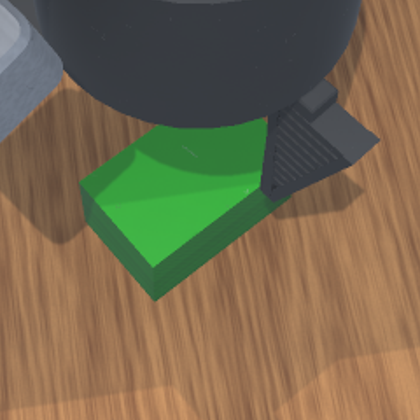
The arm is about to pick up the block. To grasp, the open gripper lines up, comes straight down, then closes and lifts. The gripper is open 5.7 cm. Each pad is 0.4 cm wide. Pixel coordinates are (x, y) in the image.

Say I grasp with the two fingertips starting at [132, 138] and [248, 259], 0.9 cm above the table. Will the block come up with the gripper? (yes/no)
yes
